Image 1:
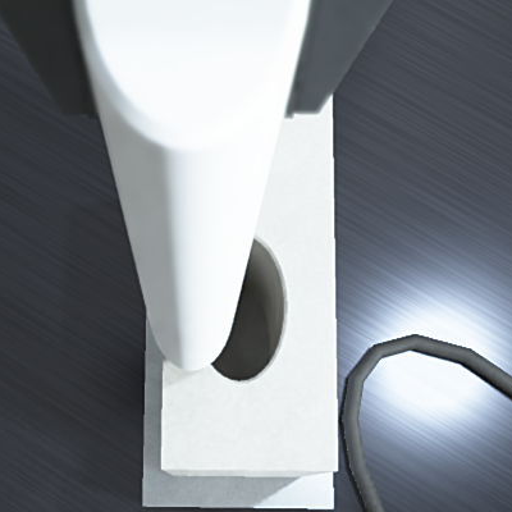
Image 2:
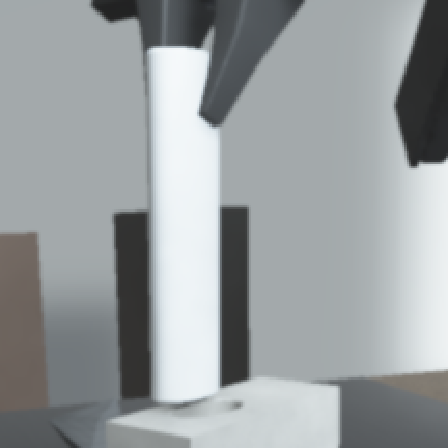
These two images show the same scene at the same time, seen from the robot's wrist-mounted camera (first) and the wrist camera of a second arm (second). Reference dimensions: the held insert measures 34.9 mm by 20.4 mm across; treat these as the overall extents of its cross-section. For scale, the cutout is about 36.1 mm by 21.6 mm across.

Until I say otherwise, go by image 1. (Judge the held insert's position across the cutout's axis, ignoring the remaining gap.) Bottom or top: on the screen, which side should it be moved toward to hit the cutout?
bottom

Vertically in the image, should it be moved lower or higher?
Lower

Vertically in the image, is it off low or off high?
High

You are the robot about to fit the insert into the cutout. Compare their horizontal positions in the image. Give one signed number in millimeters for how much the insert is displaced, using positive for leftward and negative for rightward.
+11.5 mm

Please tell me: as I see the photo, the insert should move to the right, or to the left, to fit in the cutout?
To the right
